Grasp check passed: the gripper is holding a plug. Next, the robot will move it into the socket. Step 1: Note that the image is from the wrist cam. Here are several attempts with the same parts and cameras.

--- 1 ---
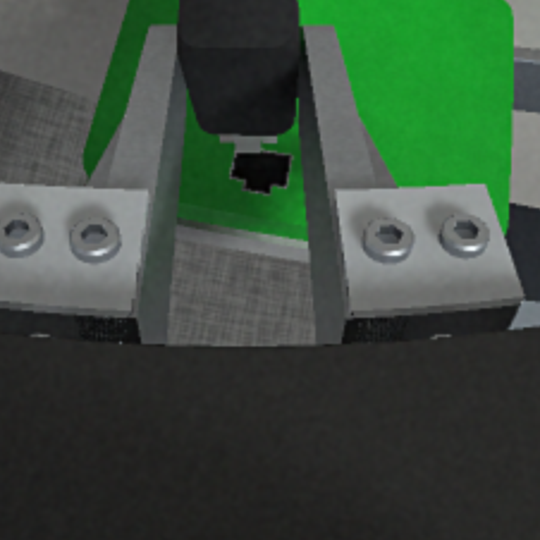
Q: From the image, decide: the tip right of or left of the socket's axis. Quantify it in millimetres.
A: left, 3.0 mm
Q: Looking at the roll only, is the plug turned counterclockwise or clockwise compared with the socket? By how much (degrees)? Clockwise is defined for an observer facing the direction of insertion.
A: counterclockwise, 9°
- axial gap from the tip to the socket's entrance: 15.2 mm

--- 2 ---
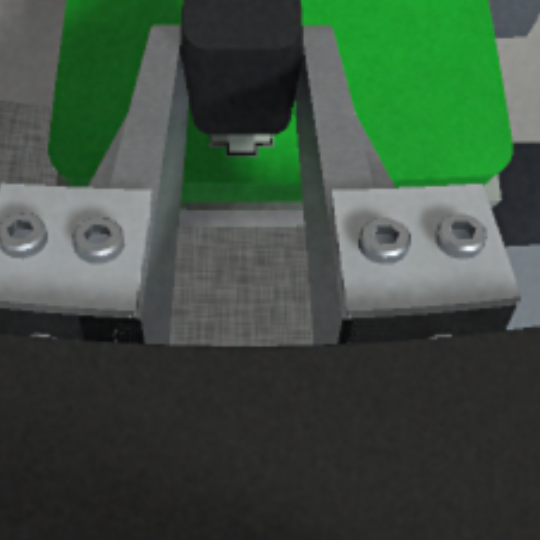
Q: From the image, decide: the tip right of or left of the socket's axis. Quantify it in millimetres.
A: 0.0 mm
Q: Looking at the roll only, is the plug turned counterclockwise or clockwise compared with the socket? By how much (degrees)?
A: 0°
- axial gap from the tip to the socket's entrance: 0.2 mm

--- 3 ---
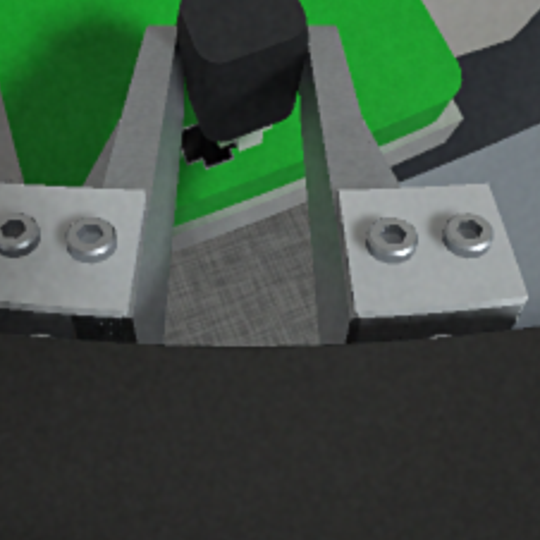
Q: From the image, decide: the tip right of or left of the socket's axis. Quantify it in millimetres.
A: right, 6.5 mm
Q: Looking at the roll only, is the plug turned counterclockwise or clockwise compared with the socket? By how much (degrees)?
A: 0°
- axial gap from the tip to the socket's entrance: 3.1 mm

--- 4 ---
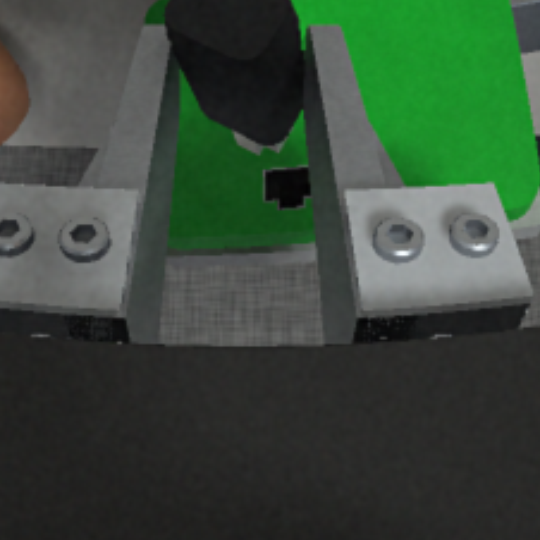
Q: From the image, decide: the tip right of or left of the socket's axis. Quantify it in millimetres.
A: left, 0.2 mm
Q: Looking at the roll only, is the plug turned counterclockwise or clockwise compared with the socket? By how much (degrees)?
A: clockwise, 30°
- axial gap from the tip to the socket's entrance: 25.6 mm

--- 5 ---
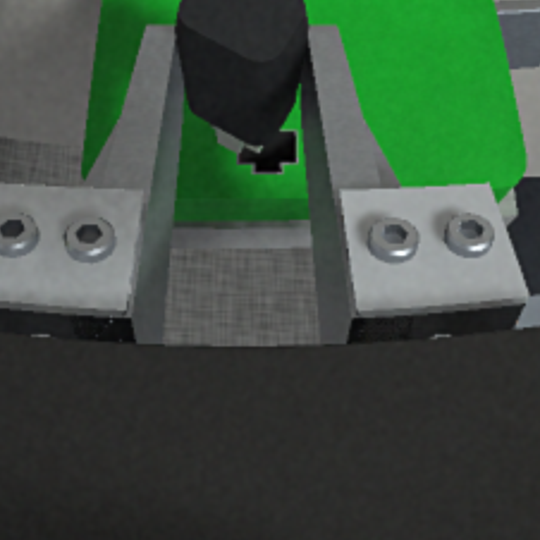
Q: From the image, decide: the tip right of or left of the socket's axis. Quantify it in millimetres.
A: left, 5.3 mm
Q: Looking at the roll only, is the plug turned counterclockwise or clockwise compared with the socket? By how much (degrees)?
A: clockwise, 30°
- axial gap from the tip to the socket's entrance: 8.3 mm

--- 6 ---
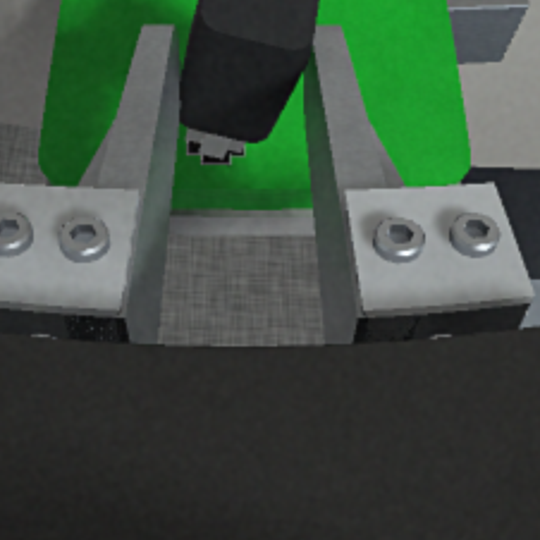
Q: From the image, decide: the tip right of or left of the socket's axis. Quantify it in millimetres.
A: right, 0.1 mm
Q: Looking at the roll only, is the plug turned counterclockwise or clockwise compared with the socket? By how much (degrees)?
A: clockwise, 10°
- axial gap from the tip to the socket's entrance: 12.8 mm
